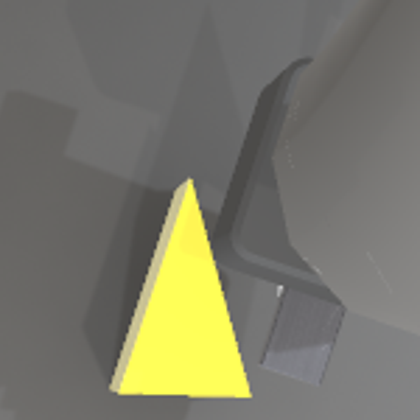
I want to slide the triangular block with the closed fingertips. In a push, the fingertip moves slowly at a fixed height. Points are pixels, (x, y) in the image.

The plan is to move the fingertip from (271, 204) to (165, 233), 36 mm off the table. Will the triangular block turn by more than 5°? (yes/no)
yes
